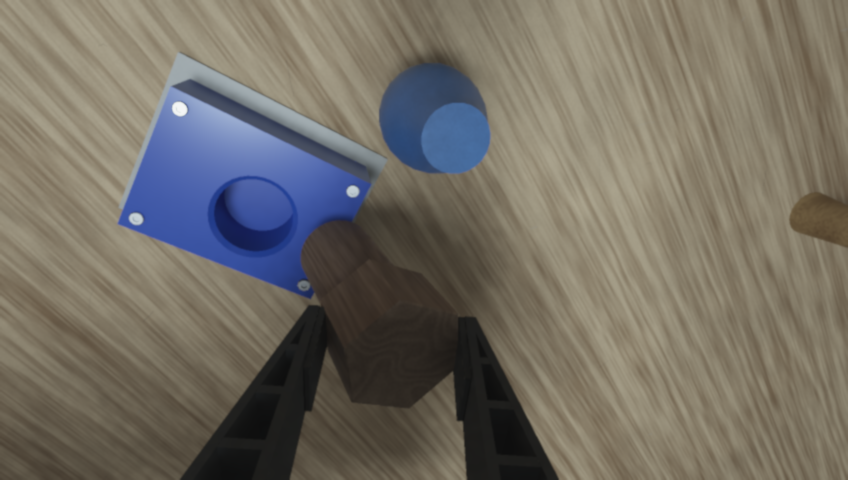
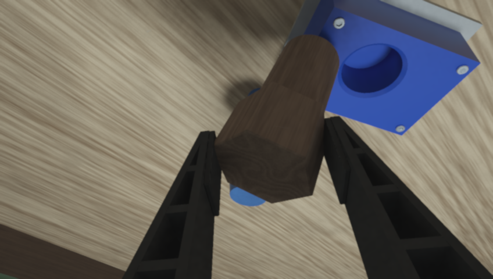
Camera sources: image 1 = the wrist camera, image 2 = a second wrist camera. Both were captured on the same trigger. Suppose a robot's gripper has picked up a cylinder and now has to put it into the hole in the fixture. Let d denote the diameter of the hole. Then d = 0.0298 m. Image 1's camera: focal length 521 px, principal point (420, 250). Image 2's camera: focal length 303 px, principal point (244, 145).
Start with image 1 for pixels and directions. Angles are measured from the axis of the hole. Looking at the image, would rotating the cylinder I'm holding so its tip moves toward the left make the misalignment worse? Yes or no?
Yes

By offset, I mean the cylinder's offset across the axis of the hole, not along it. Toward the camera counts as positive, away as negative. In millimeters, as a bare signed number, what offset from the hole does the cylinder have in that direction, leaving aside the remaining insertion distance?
-8

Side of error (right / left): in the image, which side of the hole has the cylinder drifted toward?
Right

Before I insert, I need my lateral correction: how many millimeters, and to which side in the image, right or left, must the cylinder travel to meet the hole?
33 mm, left
